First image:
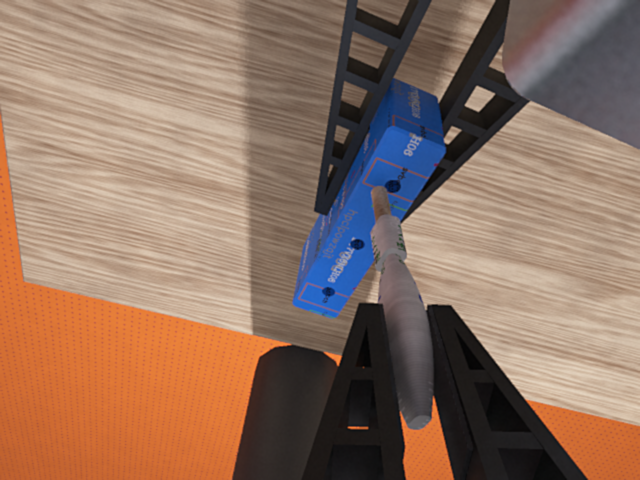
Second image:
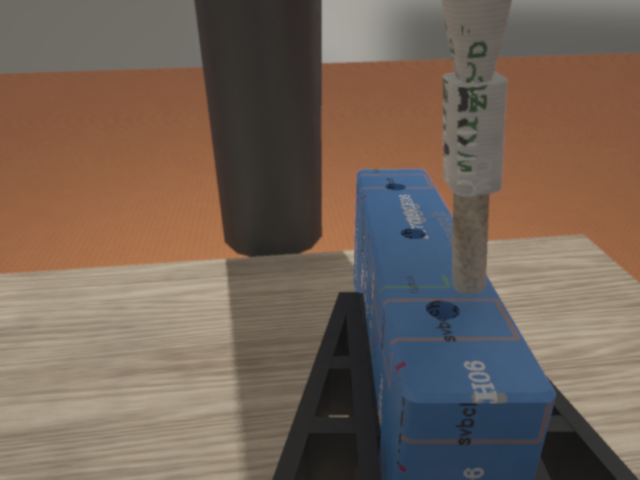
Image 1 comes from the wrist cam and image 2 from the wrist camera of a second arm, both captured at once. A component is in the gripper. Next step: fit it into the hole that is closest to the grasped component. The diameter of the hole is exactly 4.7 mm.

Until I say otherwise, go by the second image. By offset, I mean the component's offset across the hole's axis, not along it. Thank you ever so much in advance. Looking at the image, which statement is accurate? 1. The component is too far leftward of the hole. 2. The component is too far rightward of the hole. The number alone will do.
2

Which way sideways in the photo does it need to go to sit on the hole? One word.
left

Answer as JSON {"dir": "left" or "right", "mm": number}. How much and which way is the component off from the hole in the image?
{"dir": "right", "mm": 3.1}

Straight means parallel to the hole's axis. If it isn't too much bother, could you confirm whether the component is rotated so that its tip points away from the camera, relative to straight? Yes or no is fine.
Yes

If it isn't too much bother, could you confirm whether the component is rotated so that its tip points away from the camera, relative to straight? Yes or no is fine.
Yes

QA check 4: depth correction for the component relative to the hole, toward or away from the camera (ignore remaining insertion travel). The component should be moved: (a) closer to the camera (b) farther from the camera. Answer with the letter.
a

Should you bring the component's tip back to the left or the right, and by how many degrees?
The left, 6°

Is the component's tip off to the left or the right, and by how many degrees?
The right, 6°

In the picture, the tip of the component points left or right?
right
